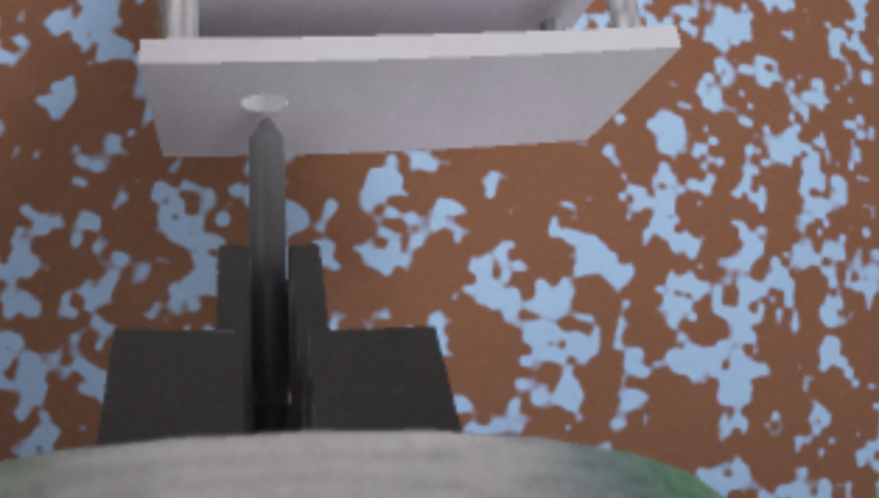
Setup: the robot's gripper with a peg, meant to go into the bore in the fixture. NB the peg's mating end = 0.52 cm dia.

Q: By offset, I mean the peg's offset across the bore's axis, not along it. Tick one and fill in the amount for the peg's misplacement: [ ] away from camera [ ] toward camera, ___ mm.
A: Toward camera, 3.0 mm
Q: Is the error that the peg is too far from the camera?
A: No
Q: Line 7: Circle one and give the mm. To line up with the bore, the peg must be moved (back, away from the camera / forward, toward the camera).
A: Back, away from the camera, 3.0 mm
